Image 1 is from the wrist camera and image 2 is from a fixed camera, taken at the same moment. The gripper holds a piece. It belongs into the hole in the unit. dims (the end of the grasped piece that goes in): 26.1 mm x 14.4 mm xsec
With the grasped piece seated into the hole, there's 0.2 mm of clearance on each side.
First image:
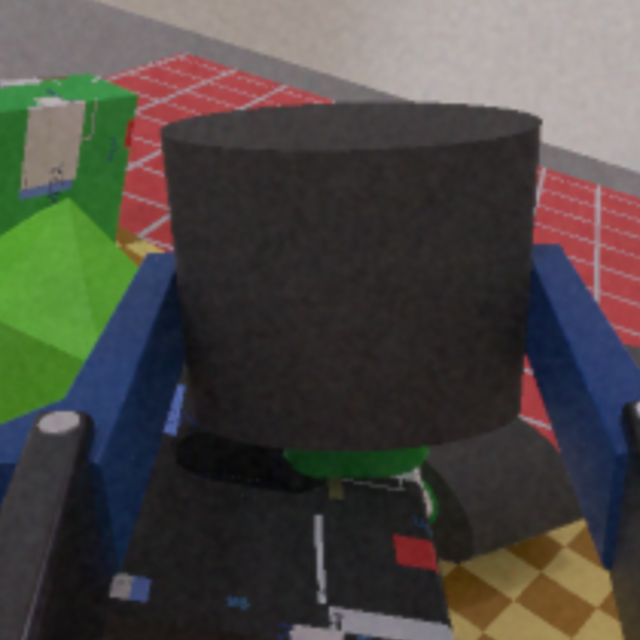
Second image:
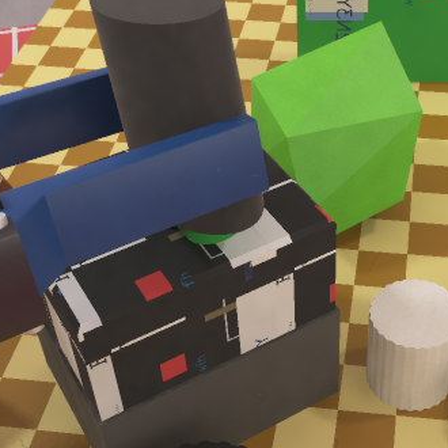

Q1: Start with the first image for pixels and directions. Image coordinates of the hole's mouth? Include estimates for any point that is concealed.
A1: x=250, y=457
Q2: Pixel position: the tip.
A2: x=356, y=454
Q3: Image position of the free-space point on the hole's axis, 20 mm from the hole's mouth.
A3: x=274, y=362
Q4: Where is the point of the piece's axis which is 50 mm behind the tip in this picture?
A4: x=351, y=190
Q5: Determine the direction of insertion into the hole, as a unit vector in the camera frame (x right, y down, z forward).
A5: [-0.25, 0.86, 0.44]
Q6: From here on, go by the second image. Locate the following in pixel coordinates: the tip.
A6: x=206, y=223
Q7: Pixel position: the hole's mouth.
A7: x=170, y=197
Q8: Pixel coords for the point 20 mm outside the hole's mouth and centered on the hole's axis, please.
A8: x=161, y=139
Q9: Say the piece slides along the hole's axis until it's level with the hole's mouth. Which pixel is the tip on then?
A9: x=207, y=233
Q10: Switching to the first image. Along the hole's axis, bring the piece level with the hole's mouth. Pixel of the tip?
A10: x=351, y=469
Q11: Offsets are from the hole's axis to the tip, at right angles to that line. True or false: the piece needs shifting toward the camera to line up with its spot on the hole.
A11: True
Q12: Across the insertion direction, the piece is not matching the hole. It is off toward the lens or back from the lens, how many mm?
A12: Back from the lens, 5.2 mm.
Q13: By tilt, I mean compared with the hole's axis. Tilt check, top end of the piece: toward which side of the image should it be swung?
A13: Right
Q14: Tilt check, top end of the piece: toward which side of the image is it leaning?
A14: Left
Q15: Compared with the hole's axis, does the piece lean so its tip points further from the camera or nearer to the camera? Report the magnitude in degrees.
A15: Further, 2°
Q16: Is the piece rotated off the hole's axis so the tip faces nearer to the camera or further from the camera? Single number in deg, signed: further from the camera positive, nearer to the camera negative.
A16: 2
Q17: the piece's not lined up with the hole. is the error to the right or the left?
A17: to the right
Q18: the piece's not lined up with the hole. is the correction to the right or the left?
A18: to the left
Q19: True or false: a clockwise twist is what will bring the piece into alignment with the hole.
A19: False
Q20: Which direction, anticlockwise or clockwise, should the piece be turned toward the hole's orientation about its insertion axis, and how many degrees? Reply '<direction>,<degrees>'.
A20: anticlockwise,3
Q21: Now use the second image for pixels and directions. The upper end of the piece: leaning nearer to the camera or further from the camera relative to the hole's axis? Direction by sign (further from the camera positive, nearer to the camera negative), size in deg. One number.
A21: 15
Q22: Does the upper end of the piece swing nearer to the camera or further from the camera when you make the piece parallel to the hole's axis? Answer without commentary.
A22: Nearer
